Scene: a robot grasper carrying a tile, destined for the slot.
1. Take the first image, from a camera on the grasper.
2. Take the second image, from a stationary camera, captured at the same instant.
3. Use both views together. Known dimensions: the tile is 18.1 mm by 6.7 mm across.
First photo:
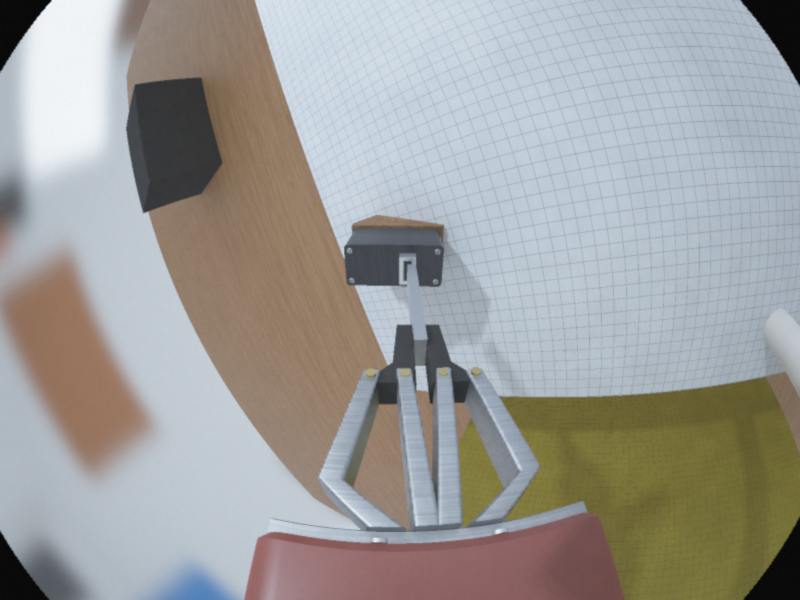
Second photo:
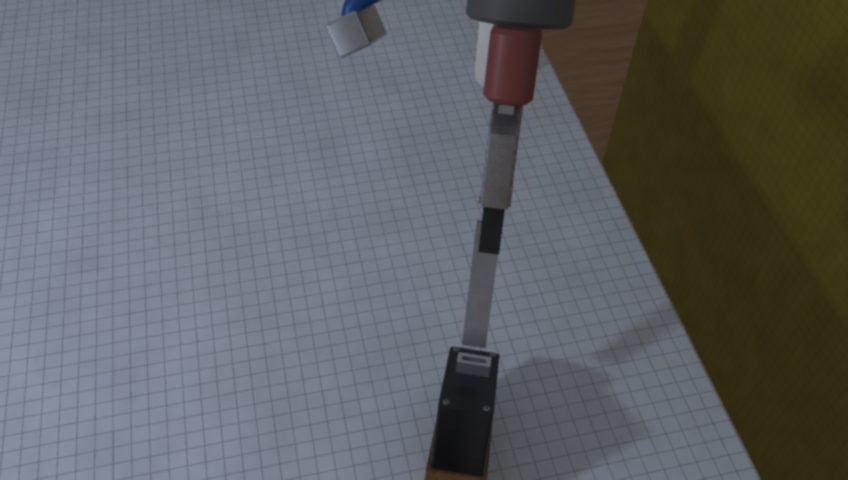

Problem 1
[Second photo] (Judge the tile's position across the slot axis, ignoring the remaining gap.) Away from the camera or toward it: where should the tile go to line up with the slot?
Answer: Toward it
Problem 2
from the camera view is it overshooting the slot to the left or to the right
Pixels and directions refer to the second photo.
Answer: to the left
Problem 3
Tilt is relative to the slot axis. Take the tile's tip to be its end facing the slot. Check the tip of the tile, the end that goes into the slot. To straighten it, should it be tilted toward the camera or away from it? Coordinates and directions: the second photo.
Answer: Away from it
